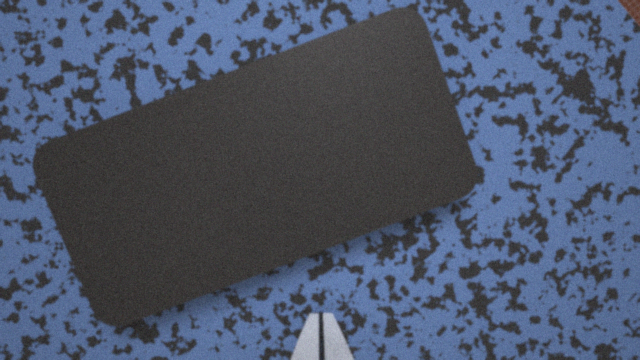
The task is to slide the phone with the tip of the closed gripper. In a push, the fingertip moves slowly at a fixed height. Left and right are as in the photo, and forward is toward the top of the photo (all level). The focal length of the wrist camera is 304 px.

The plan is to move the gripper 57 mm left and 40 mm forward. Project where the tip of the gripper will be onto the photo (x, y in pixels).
(179, 229)

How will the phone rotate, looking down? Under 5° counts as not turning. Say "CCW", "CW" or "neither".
CW
